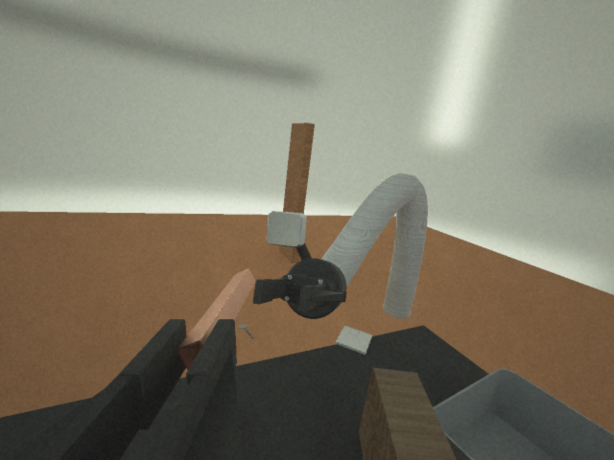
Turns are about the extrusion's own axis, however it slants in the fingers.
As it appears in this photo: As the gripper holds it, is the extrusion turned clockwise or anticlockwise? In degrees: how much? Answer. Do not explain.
24° anticlockwise

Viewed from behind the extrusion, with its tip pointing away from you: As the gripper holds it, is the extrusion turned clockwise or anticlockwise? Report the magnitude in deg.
24° anticlockwise

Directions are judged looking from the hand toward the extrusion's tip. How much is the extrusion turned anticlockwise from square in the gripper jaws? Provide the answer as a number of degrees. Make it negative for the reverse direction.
24
